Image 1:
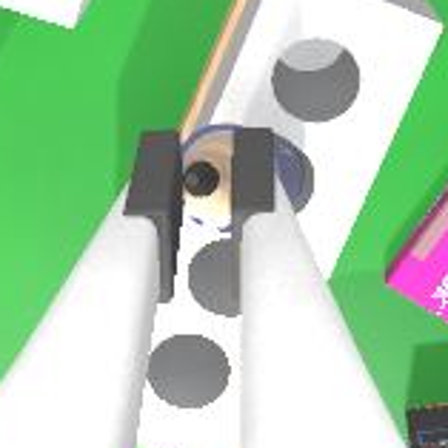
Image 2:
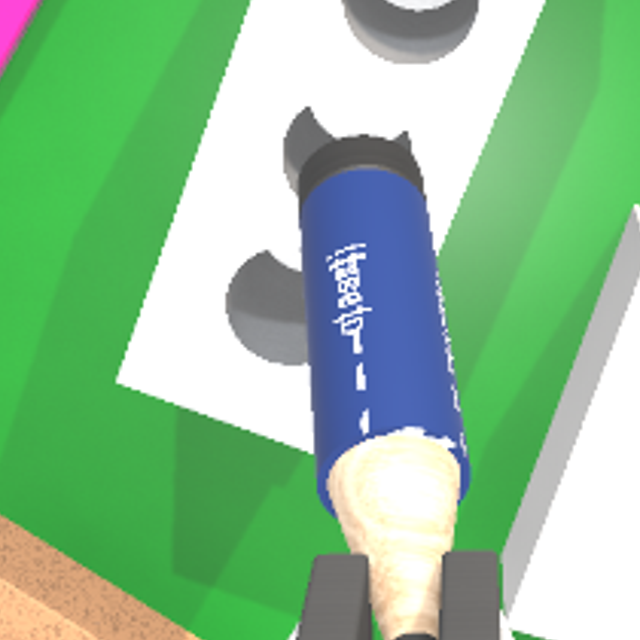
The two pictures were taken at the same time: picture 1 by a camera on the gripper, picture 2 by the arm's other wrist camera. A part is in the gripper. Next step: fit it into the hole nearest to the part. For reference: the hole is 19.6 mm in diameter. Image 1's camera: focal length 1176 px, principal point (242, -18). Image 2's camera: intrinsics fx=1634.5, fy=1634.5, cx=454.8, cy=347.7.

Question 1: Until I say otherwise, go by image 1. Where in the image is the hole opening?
(272, 180)
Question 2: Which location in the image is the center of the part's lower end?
(263, 173)
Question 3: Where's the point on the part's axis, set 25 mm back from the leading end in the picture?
(249, 175)
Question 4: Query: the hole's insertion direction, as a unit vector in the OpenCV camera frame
[0.01, -0.20, 0.98]
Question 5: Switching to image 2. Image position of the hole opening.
(347, 158)
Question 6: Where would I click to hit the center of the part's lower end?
(359, 182)
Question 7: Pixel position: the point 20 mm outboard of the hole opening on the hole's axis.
(337, 198)
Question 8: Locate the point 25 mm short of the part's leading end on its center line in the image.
(372, 293)
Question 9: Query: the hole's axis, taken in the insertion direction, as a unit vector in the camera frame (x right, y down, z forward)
[0.01, -0.38, 0.92]
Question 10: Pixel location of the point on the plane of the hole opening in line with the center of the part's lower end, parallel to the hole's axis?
(361, 176)
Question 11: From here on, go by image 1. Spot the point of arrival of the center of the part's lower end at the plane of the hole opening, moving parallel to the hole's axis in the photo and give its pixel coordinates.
(263, 168)
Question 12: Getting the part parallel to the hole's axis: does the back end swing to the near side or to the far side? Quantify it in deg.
far side, 20.3 degrees
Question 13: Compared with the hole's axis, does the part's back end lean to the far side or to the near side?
near side
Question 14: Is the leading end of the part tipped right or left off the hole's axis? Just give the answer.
right
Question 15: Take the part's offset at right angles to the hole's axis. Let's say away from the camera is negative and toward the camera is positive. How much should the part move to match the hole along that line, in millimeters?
-2.9 mm
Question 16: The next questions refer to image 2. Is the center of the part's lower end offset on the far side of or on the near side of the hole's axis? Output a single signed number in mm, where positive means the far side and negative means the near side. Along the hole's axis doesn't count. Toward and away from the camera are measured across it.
2.3
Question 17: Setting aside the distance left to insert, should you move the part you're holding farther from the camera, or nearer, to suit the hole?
Nearer
